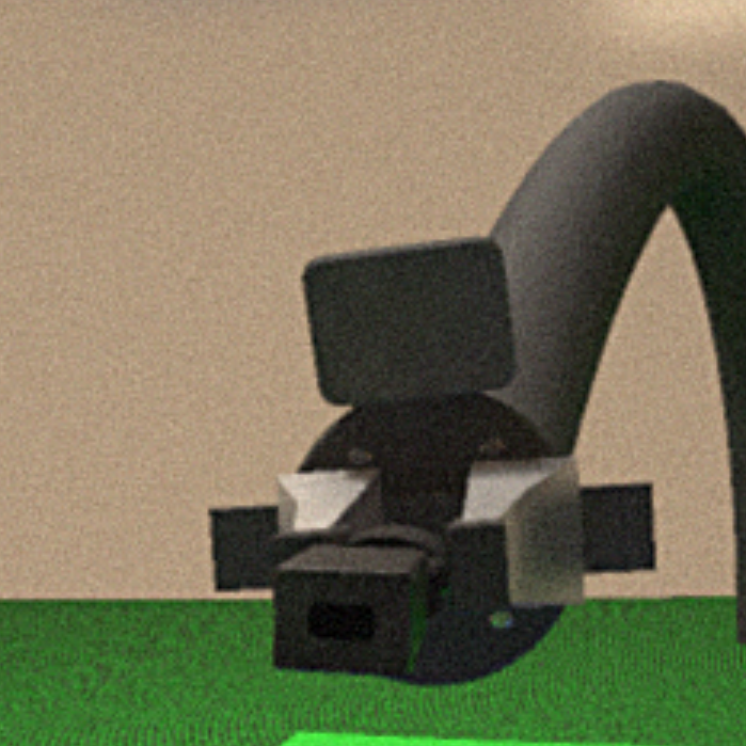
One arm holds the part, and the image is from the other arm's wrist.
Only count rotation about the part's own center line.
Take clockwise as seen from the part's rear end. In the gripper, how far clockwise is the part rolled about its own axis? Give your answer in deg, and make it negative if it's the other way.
-5
